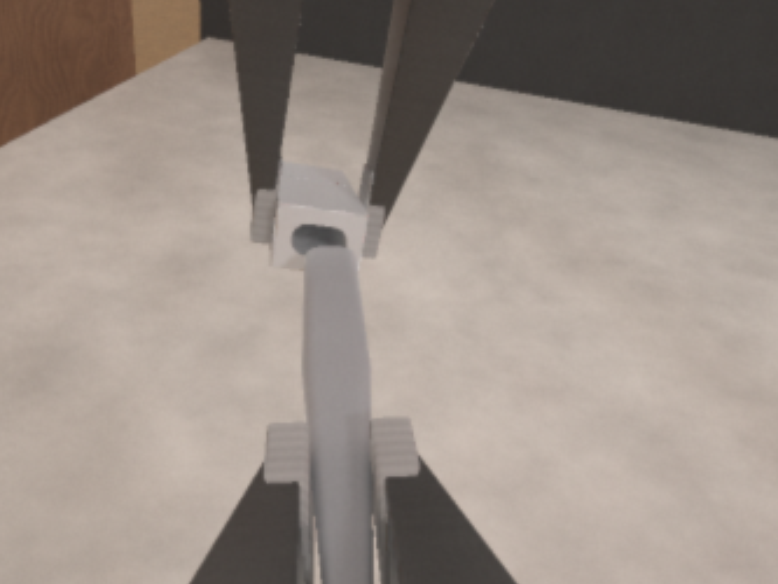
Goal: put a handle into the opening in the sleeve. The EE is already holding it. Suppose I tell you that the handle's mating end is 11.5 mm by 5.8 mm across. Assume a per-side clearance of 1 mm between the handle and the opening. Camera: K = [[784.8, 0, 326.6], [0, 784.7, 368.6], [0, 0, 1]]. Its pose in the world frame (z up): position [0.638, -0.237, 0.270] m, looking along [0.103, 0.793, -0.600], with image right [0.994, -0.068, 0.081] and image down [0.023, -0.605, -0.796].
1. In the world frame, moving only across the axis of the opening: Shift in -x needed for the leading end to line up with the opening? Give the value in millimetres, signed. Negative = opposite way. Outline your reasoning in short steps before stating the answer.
Move right ≈ -1.6 mm, along [0.94, 0.08, 0.34]
Move away from the camera ≈ -0.6 mm, along [0.35, -0.22, -0.91]
x: -1.6 × 0.94 + -0.6 × 0.35 = -1.7 mm
=> +1.7

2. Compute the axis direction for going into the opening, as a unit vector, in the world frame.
[0.00, 0.97, -0.23]

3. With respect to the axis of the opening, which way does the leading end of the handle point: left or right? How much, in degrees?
Right, 5°

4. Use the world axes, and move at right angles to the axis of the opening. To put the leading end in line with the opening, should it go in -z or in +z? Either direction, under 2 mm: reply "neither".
neither

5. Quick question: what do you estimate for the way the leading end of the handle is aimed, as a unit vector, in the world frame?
[0.07, 0.99, -0.15]

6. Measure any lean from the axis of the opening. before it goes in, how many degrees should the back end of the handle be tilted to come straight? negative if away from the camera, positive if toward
+3°

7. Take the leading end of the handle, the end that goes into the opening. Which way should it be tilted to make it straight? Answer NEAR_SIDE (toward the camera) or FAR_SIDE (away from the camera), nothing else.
FAR_SIDE

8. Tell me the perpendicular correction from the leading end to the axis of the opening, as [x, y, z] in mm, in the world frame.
[-1.7, 0.0, 0.0]

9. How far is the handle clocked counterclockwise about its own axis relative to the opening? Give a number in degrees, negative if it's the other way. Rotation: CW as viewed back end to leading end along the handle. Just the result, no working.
+9

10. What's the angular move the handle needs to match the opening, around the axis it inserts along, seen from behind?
9 degrees clockwise

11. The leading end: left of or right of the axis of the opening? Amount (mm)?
Right, 1.6 mm

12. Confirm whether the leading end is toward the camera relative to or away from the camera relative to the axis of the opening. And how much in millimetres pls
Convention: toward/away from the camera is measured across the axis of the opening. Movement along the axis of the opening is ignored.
Away, 0.6 mm

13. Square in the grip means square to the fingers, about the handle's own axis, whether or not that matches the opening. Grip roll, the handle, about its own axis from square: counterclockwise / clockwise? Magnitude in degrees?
Clockwise, 4°
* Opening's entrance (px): (319, 241)
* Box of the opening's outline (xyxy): [291, 223, 347, 259]
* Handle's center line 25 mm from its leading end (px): (332, 297)
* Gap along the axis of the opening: 10.1 mm
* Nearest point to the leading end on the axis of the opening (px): (322, 253)
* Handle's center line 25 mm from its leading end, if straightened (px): (341, 287)
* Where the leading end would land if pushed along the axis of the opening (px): (326, 241)
